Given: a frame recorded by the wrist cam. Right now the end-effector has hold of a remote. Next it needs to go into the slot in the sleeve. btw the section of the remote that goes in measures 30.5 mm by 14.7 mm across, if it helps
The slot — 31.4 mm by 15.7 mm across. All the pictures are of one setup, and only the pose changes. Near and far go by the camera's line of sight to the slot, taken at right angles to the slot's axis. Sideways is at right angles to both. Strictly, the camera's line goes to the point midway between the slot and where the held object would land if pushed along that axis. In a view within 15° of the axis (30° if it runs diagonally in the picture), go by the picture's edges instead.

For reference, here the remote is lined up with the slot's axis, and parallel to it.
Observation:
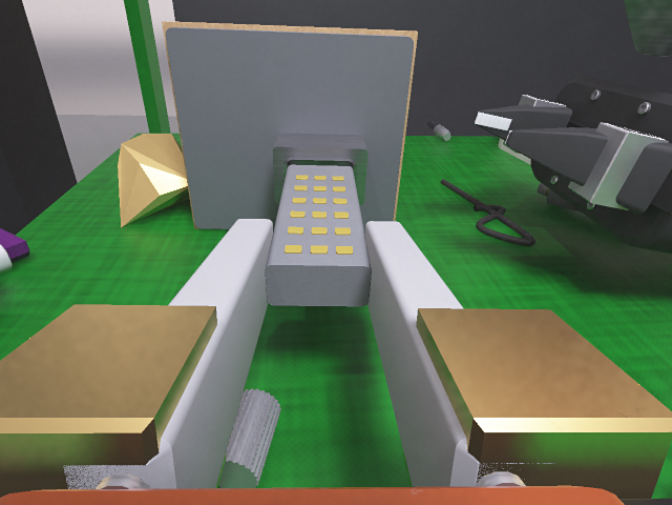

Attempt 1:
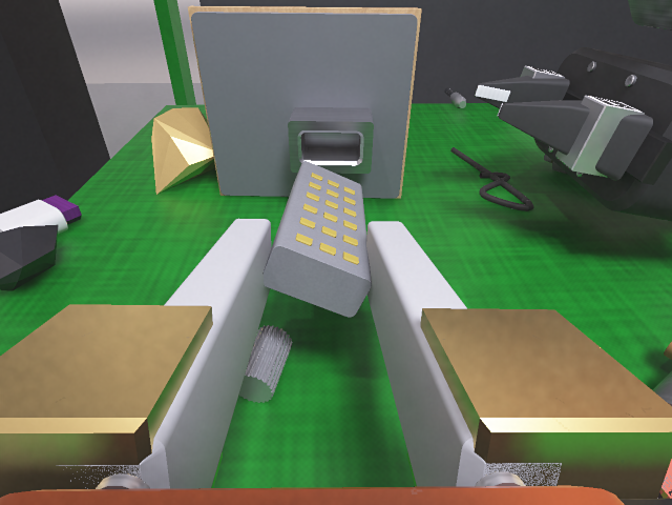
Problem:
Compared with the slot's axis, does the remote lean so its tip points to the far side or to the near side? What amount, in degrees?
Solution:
far side, 7.1°

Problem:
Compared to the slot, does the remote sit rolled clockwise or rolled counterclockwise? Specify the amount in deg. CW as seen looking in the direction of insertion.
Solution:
clockwise, 23.3°

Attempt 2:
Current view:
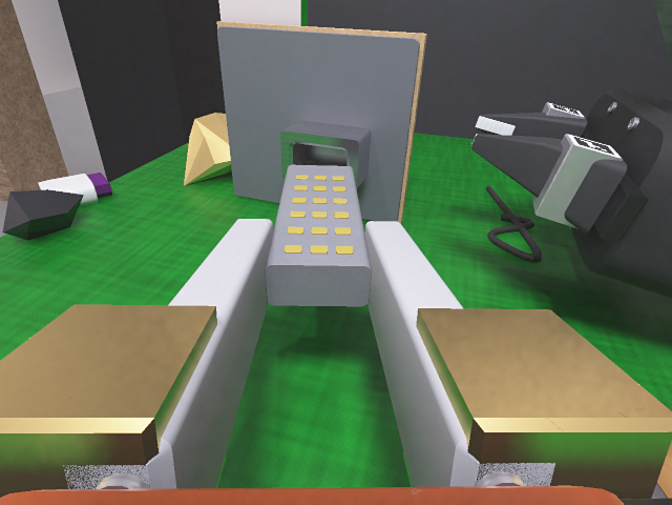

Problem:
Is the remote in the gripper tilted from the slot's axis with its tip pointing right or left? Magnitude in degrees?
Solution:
left, 20.7°

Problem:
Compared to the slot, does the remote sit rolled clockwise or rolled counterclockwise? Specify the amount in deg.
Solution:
0.0°

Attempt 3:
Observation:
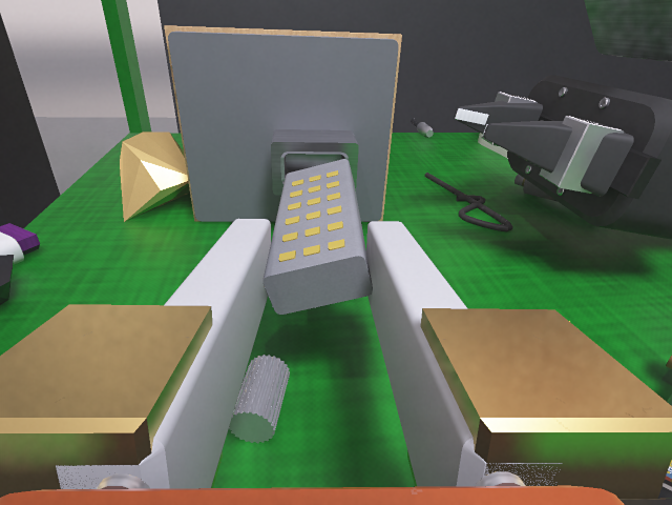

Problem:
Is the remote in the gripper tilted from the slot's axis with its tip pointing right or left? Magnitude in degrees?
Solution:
right, 2.4°

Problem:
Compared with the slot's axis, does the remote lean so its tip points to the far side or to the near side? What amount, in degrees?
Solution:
far side, 0.1°

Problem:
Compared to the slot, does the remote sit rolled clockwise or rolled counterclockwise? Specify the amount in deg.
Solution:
counterclockwise, 16.2°

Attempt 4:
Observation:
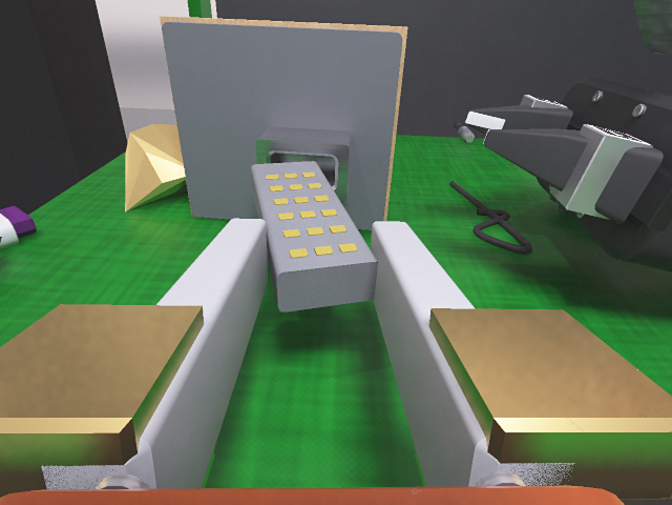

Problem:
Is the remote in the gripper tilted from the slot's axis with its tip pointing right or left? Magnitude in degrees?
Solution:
left, 18.6°

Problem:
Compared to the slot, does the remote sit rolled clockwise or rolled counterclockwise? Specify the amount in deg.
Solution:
0.0°

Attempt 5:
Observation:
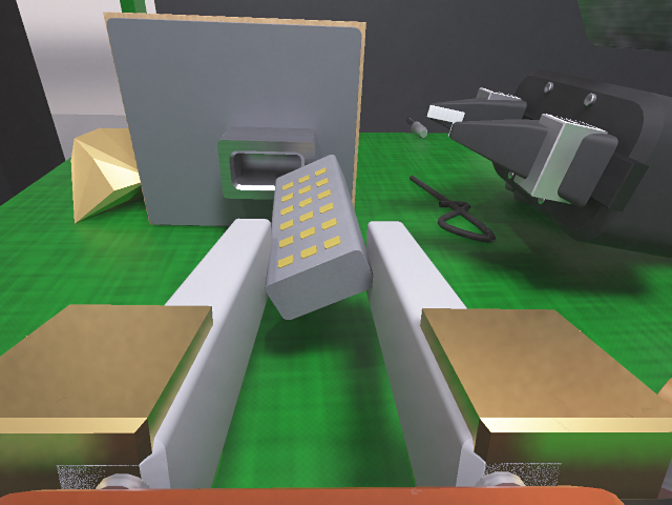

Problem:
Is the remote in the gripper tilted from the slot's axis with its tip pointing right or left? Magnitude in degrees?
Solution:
left, 3.6°

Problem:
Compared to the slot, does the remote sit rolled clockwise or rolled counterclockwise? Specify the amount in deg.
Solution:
counterclockwise, 24.8°

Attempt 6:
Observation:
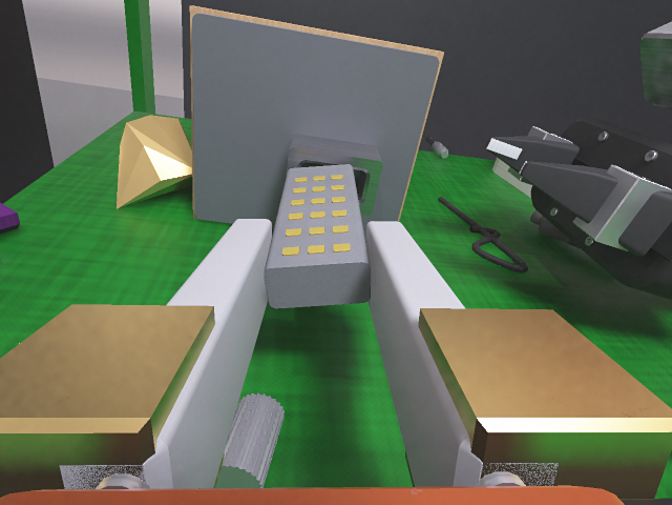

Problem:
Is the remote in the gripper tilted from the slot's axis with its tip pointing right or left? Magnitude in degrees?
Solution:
right, 0.3°

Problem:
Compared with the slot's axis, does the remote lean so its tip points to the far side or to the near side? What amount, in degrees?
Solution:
far side, 0.4°

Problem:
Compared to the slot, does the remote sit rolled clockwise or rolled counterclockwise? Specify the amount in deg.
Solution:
counterclockwise, 13.0°

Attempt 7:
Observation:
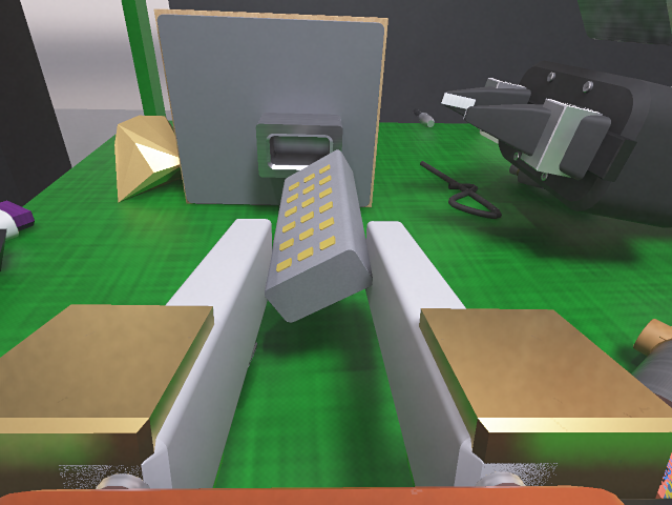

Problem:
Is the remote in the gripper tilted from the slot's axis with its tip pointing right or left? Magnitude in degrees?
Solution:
left, 0.4°

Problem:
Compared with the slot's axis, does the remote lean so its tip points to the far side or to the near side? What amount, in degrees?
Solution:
near side, 0.7°

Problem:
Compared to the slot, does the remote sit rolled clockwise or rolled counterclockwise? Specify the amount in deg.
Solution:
counterclockwise, 31.5°
